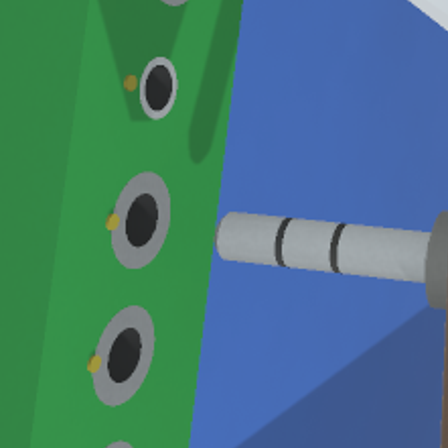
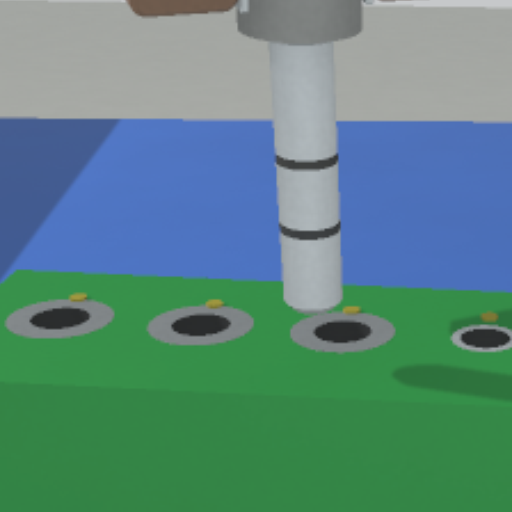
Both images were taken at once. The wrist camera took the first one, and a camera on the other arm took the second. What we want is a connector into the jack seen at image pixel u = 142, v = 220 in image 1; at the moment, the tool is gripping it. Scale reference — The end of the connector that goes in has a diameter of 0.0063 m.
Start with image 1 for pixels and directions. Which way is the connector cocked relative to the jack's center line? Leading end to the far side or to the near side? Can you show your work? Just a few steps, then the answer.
Leading end at (222, 234)
30 mm back along its center line: (439, 258)
If it were straight, that would be at (435, 262)
The difference has a component of 3.8 px to the far side
At about 2.41 px/mm, that's 3.8 / 2.41 = 1.6 mm
Its tail end leans asin(1.6 / 30) = 3° that way, so its leading end points to the near side
Answer: near side

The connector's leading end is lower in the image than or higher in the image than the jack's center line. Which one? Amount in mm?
lower, 0.5 mm

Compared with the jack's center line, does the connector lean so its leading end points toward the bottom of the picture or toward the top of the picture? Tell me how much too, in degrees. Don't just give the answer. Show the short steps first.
Leading end at (222, 234)
30 mm back along its center line: (439, 258)
If it were straight, that would be at (435, 262)
The difference has a component of 4.4 px toward the top of the picture
At about 8.08 px/mm, that's 4.4 / 8.08 = 0.5 mm
Its tail end leans asin(0.5 / 30) = 1° that way, so its leading end points toward the bottom of the picture
Answer: down, 1°

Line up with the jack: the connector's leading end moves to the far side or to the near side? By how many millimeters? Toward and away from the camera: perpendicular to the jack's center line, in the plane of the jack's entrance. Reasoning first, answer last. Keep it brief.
Image 1: leading end at (222, 234), jack at (142, 220)
Image 2: leading end at (313, 305), jack at (342, 331)
Let g be the gap along the axis, d the offset away from image 1's camera, and s the offset downward in image 1
s ≈ 0.5 mm
In image 1 it looks 10.3 mm out along the axis: 0.83 g + 0.56 d = 10.3
In image 2 it looks 2.9 mm out along the axis: 0.92 g - 0.37 d + 0.11 s = 2.9
Solving: g = 6.6 mm, d = 8.7 mm
Answer: near side, 8.7 mm
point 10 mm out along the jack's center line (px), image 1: (211, 229)
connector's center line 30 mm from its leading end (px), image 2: (300, 27)
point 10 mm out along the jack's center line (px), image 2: (339, 250)
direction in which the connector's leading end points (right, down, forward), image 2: [-0.04, 0.86, 0.50]
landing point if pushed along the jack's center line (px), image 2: (316, 360)
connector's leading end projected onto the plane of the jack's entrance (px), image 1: (179, 229)
